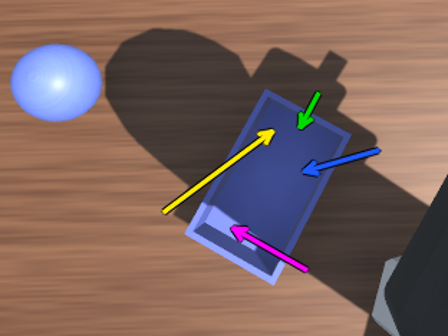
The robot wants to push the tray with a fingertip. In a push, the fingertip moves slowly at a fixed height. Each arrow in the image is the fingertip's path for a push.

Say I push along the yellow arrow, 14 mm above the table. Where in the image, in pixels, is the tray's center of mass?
[272, 180]

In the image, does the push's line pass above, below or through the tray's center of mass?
Above it

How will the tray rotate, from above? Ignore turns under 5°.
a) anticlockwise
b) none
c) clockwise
c
